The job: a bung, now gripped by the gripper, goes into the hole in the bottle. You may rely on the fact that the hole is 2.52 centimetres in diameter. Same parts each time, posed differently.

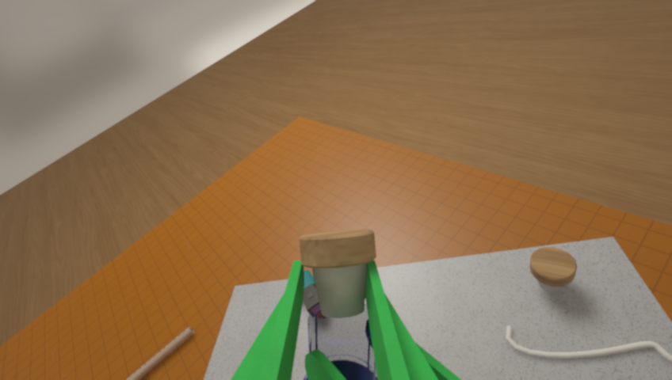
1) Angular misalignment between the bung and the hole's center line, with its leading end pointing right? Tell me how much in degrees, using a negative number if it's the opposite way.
5.5

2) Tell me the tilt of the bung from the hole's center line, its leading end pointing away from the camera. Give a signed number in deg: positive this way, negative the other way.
-20.3

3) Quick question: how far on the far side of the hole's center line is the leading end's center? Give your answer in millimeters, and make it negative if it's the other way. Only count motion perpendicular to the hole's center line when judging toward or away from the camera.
0.0
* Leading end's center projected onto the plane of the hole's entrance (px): x=342, y=318
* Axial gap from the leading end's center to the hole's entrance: 4.3 mm

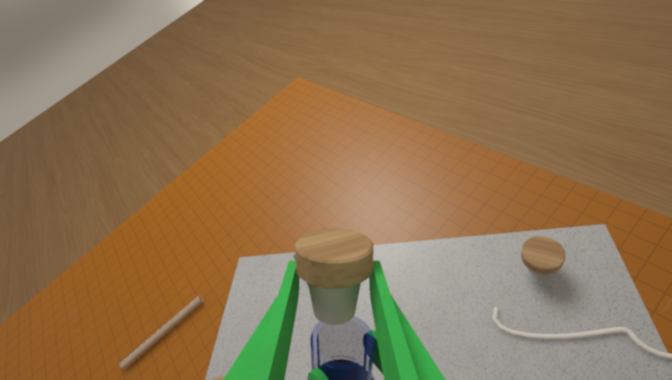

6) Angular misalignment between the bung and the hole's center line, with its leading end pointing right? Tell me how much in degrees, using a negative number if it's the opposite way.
0.4

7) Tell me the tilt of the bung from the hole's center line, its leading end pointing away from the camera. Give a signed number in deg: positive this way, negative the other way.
-10.8

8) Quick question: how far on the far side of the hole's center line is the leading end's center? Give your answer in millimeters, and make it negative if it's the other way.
-1.0
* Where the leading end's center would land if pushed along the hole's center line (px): x=334, y=340
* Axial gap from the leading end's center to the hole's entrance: 19.7 mm

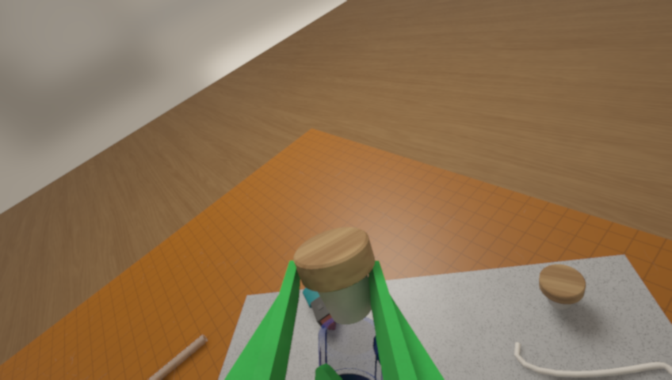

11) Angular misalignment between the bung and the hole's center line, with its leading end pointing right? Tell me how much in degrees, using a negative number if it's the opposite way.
16.5

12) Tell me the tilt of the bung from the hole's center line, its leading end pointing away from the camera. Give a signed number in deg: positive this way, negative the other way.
2.0

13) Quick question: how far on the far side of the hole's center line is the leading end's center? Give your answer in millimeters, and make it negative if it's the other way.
0.1
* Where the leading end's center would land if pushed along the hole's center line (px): x=351, y=334
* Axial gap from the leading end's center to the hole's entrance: 13.6 mm

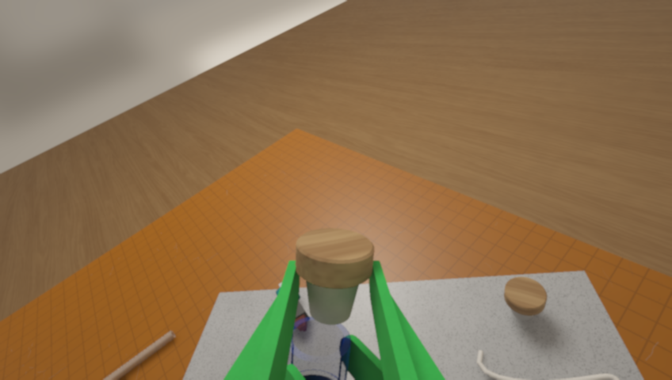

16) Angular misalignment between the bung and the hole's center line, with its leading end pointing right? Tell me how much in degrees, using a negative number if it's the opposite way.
0.4

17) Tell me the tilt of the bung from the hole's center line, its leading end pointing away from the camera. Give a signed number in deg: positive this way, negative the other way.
0.3

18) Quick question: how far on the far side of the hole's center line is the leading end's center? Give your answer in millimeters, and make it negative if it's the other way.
-2.6
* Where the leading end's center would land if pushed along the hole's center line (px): x=327, y=341
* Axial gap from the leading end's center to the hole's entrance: 16.7 mm

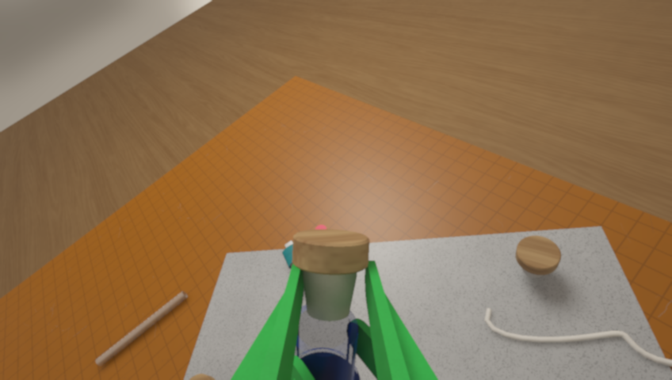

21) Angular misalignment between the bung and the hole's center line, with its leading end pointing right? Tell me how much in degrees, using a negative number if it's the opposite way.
-0.4

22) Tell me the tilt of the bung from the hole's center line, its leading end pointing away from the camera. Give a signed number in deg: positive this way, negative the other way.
-22.0

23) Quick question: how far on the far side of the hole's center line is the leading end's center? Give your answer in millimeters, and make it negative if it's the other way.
1.4
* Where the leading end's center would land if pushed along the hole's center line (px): x=327, y=323
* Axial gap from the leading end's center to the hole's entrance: 7.1 mm

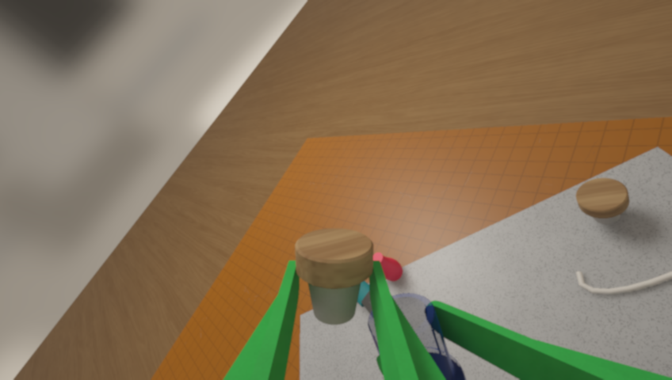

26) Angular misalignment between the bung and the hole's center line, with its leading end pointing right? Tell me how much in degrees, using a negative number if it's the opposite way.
-19.6

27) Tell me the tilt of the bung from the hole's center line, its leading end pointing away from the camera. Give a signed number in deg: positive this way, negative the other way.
3.1

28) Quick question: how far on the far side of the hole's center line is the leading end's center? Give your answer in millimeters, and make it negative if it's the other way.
4.3
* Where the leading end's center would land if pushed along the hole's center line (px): x=342, y=331
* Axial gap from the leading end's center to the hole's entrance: 11.7 mm

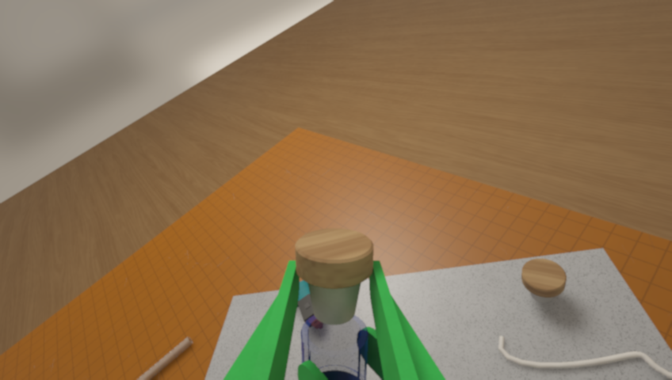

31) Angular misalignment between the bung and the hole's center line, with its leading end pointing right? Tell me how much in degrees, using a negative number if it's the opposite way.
0.0

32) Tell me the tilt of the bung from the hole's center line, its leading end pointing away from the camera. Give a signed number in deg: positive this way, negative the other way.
0.0

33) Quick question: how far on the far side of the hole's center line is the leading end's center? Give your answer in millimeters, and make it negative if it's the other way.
0.0
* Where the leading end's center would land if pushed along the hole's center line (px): x=334, y=330
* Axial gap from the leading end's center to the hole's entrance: 10.8 mm

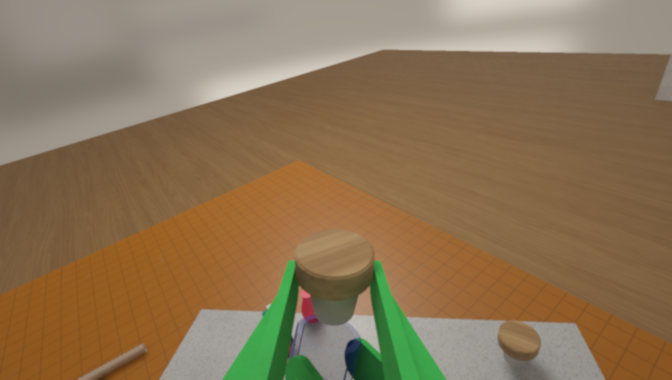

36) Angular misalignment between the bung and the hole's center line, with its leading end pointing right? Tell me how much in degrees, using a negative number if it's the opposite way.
8.8

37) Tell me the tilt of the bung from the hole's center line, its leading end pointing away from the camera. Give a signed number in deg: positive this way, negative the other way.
21.4

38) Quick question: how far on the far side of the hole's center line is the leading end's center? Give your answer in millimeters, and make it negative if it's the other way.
0.4
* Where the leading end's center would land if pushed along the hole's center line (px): x=329, y=331
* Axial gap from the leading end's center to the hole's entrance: 11.7 mm
